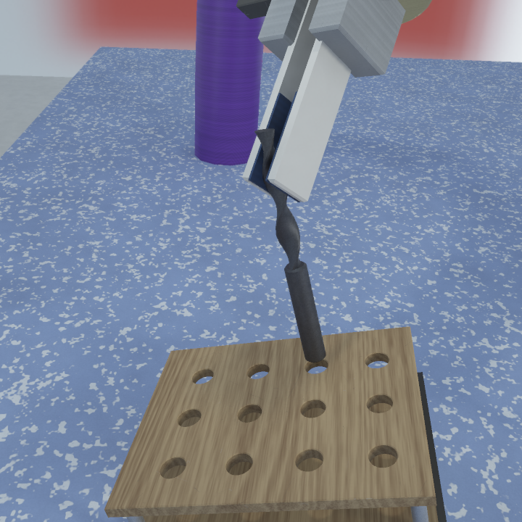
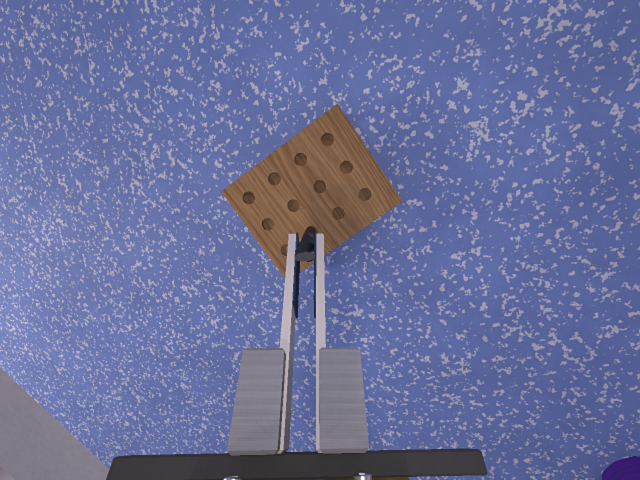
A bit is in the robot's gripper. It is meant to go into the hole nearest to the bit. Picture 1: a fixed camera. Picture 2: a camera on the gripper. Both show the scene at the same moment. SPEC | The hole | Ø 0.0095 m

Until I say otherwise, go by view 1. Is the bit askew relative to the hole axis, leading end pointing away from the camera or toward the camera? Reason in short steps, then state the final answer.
Leading end at x=315, y=357
50 mm back along its center line: x=290, y=246
If it were straight, that would be at x=291, y=249
The difference has a component of 3.6 px away from the camera
At about 1.23 px/mm, that's 3.6 / 1.23 = 2.9 mm
Its back end leans asin(2.9 / 50) = 3° that way, so its leading end points toward the camera
=> toward
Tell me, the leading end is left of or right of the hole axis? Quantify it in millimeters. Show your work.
Leading end at x=315, y=357, hole at x=316, y=365
Gap along the axis ≈ 4.6 mm
Pushed straight in, it lands at x=317, y=366
Its miss has a component of 1.4 px right
Scale that way ≈ 2.45 px/mm
Offset = 1.4 / 2.45 = 0.6 mm
=> 0.6 mm right
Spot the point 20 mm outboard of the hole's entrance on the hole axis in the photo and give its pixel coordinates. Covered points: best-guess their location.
x=307, y=325
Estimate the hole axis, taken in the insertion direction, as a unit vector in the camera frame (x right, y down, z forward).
[0.22, 0.86, 0.46]
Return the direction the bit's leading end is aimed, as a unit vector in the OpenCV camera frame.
[0.22, 0.89, 0.41]
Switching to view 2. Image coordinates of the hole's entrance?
x=312, y=231
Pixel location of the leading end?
x=310, y=232
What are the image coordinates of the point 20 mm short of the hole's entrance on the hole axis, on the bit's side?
x=310, y=233
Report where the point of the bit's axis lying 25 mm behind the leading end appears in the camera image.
x=309, y=236
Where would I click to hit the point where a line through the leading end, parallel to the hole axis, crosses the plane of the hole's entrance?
x=311, y=231
